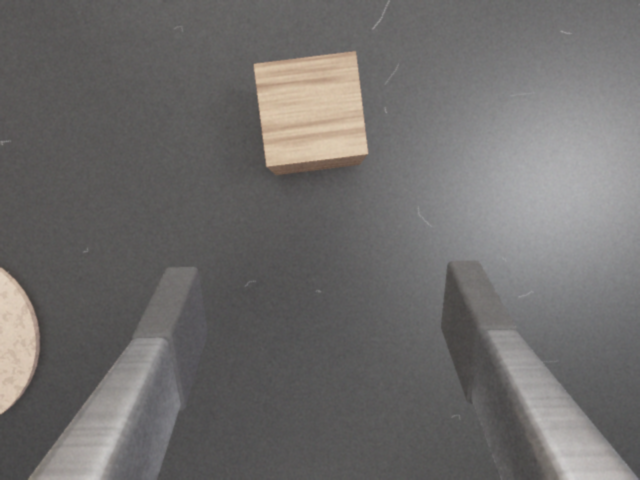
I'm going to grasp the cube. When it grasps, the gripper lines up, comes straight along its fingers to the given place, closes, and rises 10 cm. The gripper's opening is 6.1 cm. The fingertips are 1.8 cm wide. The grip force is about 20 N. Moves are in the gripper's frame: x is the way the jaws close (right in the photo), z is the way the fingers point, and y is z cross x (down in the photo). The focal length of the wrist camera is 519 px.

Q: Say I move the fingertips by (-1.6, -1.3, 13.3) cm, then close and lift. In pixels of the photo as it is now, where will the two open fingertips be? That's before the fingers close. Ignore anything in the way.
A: (220, 120) and (349, 117)

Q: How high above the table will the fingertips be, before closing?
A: 1.9 cm

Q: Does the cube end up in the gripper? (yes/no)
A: no

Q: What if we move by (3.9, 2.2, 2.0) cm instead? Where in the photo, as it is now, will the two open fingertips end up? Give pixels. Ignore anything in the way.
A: (352, 321) and (551, 316)

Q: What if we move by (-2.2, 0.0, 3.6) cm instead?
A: (155, 239) and (348, 234)

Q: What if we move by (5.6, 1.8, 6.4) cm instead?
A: (389, 241) and (549, 237)

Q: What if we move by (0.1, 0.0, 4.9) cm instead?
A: (233, 219) and (413, 215)

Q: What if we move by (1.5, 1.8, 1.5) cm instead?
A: (271, 323) and (477, 319)

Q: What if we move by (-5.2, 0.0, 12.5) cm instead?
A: (145, 153) and (274, 150)

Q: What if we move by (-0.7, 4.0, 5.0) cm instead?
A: (224, 314) and (386, 310)

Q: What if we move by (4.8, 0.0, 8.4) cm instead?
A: (364, 179) and (518, 176)
